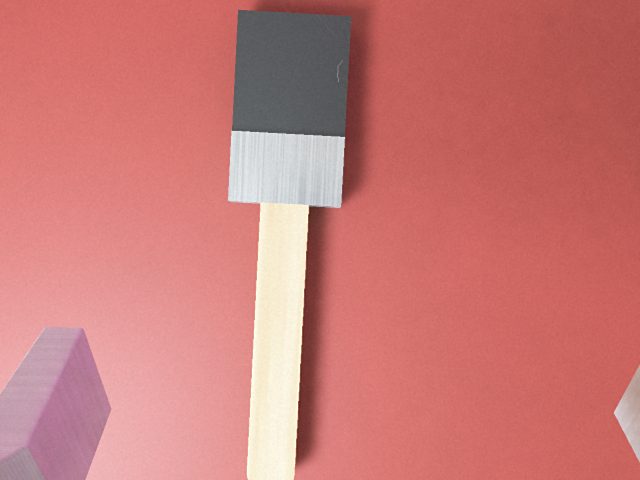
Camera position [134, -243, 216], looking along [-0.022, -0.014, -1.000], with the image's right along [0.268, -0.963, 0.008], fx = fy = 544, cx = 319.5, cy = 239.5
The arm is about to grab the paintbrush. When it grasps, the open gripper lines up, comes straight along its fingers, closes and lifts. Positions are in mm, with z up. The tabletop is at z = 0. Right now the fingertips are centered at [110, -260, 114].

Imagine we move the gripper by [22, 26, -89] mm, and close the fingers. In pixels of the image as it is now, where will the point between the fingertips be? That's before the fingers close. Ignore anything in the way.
[289, 226]

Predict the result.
The fingers miss it, and close on air.

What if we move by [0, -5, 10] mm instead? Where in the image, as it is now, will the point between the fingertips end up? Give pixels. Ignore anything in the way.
[398, 396]

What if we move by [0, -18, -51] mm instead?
[411, 341]

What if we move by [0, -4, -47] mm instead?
[365, 331]

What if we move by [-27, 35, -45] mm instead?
[200, 390]
